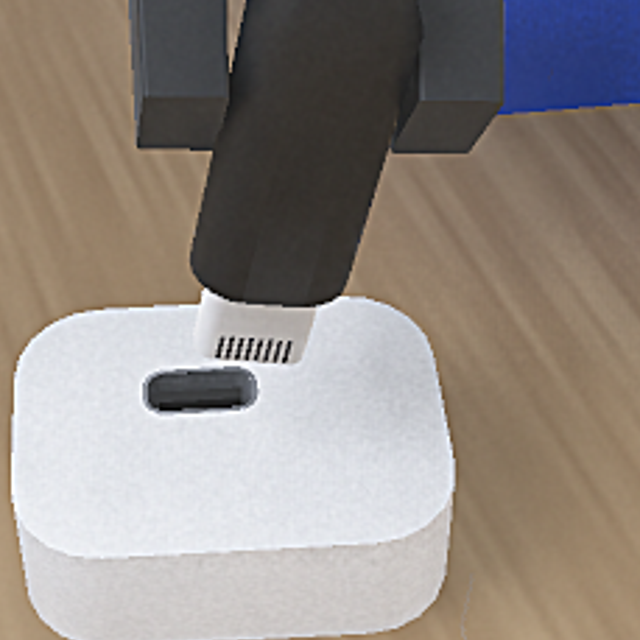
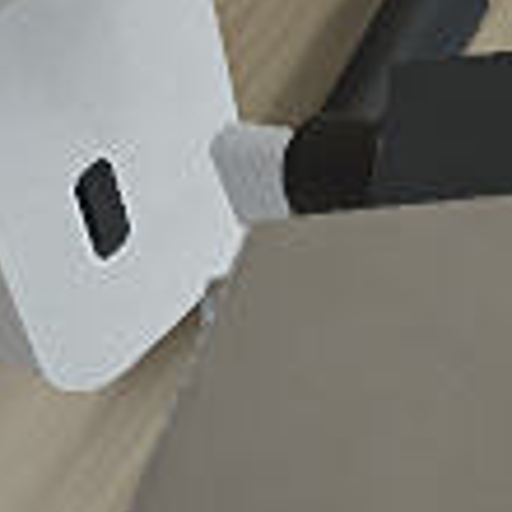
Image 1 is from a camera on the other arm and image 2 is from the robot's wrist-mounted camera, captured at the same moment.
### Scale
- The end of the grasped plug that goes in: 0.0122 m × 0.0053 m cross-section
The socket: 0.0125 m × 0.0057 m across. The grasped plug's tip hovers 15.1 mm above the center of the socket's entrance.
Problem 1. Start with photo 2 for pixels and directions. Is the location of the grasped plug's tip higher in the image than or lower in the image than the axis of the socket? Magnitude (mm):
higher, 8.5 mm
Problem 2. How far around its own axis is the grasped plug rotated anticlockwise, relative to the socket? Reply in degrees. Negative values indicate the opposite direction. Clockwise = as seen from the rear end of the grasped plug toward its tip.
0
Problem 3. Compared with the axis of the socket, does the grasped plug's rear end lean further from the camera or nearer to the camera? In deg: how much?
nearer, 9°
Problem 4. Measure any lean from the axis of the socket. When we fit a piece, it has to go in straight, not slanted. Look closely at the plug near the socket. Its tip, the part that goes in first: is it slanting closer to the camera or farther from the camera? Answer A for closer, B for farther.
B
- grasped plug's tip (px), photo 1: (248, 344)
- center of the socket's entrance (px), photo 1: (200, 390)
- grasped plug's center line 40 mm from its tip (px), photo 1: (321, 65)
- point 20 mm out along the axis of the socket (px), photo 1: (194, 273)
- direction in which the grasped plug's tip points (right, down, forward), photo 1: [-0.14, 0.75, 0.64]
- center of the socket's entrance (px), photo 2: (103, 210)
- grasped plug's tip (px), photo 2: (239, 176)
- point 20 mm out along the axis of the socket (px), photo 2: (244, 265)
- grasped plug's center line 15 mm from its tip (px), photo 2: (348, 194)
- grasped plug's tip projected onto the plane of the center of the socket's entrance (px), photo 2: (133, 138)
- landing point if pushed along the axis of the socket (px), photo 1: (250, 432)
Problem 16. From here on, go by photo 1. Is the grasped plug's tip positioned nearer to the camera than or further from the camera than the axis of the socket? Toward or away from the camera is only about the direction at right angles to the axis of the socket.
nearer
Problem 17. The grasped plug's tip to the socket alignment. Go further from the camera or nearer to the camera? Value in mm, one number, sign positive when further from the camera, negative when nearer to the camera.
6.4
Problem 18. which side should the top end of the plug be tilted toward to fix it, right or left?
left
